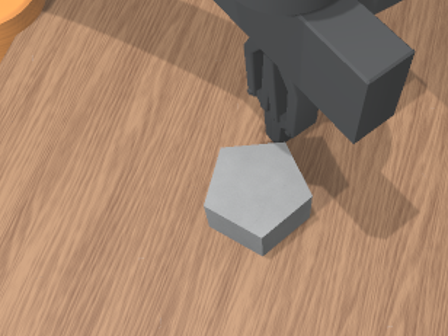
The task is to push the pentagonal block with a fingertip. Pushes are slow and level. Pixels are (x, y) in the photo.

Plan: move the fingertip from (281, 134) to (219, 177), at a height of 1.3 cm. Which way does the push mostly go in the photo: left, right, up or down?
left

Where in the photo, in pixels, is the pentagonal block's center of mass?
(257, 196)

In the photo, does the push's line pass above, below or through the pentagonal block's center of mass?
Above it

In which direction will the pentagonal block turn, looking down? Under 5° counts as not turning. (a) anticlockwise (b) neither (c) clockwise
a
